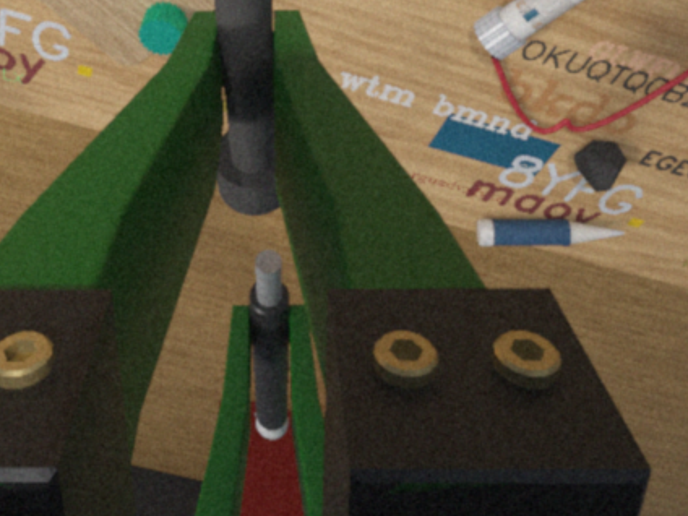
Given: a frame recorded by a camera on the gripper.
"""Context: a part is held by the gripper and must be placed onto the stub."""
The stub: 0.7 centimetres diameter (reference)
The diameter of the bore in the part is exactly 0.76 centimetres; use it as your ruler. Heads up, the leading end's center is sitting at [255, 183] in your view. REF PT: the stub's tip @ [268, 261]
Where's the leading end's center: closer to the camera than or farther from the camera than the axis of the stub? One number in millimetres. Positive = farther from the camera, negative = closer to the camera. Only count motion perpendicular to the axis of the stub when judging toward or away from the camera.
1
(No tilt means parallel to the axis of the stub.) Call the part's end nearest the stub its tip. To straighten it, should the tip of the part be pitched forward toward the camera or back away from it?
The tip should be pitched forward toward the camera.
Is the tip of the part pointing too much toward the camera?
No
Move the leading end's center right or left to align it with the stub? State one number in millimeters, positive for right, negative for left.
3
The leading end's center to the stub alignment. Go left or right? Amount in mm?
Right, 3 mm
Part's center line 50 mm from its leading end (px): [245, 39]
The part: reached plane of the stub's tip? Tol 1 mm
No
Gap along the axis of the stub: 34 mm
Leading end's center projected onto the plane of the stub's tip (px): [258, 257]
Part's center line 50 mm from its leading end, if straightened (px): [248, 23]
